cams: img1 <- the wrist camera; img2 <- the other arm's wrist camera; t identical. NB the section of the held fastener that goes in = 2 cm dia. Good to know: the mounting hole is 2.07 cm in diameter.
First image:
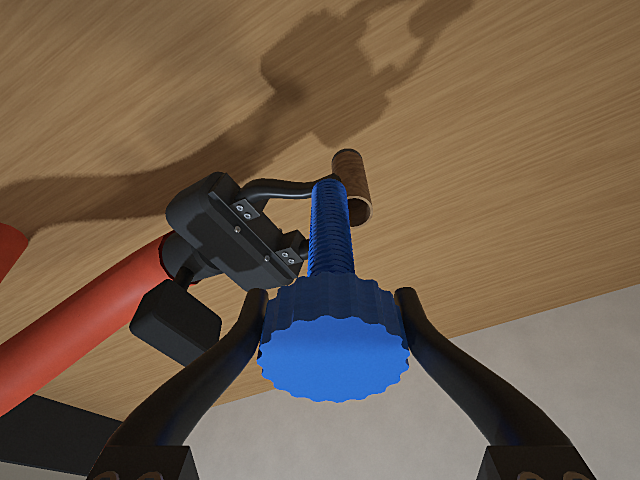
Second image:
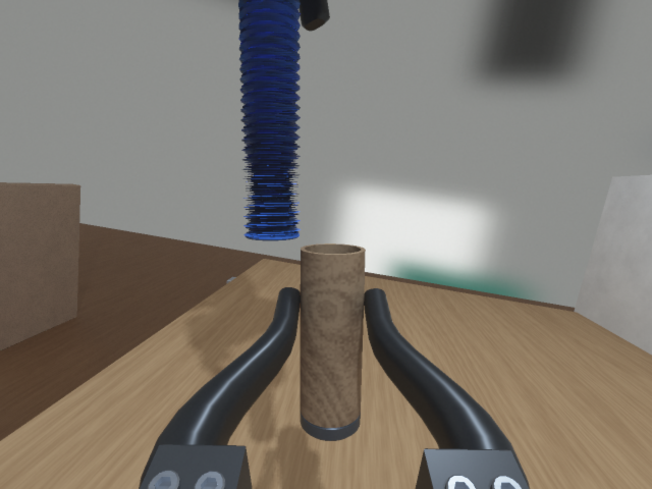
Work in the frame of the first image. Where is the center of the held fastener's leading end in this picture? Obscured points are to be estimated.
(329, 193)
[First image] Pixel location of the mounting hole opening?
(353, 212)
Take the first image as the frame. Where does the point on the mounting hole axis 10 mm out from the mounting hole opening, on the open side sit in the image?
(354, 222)
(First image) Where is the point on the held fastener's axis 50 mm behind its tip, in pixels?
(330, 249)
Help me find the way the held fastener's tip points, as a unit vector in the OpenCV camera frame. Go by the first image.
[0.01, -0.61, 0.79]
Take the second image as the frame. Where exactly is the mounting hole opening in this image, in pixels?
(332, 248)
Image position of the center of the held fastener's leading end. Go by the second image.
(272, 237)
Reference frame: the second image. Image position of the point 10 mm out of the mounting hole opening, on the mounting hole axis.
(333, 221)
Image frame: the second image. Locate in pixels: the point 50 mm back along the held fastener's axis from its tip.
(270, 88)
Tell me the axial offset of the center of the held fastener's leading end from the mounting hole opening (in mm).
4.5 mm
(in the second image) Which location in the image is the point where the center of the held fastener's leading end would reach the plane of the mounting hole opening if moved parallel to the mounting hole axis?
(272, 249)
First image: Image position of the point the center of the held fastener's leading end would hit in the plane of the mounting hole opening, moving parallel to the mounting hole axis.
(329, 189)
